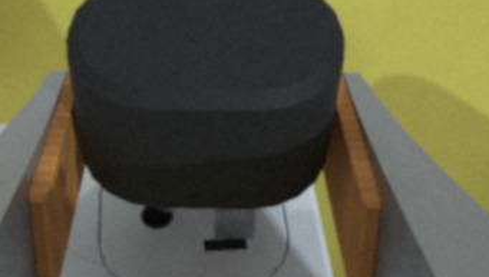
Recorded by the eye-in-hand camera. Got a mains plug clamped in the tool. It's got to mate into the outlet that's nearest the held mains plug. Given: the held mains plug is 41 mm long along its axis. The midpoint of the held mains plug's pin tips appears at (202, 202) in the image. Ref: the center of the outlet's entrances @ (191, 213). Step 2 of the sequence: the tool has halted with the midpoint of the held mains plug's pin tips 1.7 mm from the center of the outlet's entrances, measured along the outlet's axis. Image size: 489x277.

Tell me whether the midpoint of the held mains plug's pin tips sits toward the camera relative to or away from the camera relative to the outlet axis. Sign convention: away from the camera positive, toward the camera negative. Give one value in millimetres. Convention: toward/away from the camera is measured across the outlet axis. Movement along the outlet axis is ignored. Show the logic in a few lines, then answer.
Bottom at (202, 202), outlet at (191, 213)
Gap along the axis ≈ 1.7 mm
Pushed straight in, it lands at (202, 208)
Its miss has a component of 5.4 px away from the camera
Scale that way ≈ 4.89 px/mm
Offset = 5.4 / 4.89 = 1.1 mm
=> 1.1

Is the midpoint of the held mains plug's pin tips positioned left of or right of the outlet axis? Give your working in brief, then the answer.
Bottom at (202, 202), outlet at (191, 213)
Gap along the axis ≈ 1.7 mm
Pushed straight in, it lands at (202, 208)
Its miss has a component of 10.9 px right
Scale that way ≈ 5.88 px/mm
Offset = 10.9 / 5.88 = 1.9 mm
=> right

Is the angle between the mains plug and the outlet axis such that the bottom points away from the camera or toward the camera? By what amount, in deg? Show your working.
If it were straight, the mains plug would be seen about 36° from end-on
It's seen about 35° from end-on
Its rear end leans 36 - 35 = 1° toward the camera, so its bottom points away from the camera
=> away, 1 degree

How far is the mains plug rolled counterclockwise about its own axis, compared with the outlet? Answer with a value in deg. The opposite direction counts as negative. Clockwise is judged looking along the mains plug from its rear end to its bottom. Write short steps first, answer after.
Across its bottom, its midline runs from (154, 201) to (251, 203)
Matched to the outlet, that would run from (154, 204) to (250, 200)
So it's rolled about 5° clockwise
=> -5

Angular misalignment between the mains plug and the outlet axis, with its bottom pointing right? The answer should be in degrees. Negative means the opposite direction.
0
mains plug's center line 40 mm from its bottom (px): (204, 30)
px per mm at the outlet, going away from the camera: 4.9
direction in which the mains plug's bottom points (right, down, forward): [0.04, 0.71, 0.70]
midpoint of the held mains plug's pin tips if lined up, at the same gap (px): (191, 207)
